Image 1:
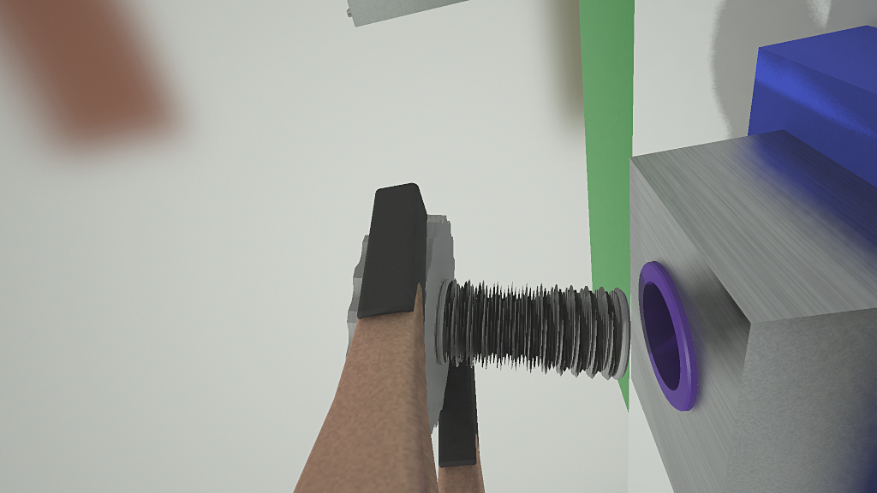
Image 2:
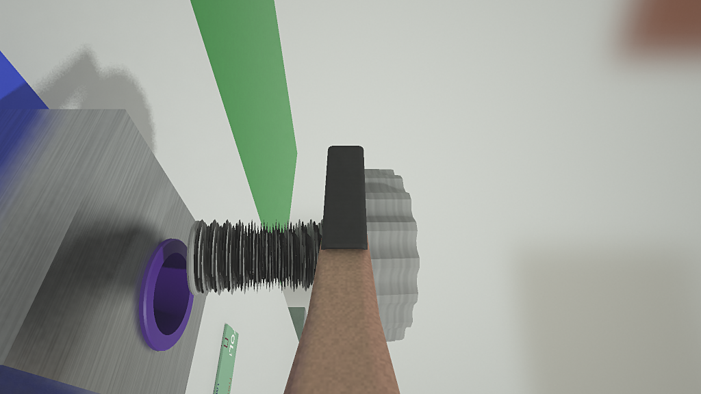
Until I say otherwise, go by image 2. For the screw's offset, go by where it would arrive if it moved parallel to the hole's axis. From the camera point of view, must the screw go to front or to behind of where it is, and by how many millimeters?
To behind, 2 mm
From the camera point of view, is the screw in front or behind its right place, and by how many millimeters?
In front, 2 mm
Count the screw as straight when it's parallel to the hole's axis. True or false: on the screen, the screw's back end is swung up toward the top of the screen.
True
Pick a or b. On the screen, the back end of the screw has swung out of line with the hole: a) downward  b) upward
b
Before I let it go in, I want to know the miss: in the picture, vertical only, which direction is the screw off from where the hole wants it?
Up
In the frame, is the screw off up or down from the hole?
up
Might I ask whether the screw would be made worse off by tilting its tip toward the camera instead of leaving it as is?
Yes
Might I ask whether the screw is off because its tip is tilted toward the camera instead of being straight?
Yes
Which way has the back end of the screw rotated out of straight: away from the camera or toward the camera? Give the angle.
Away from the camera, 12°
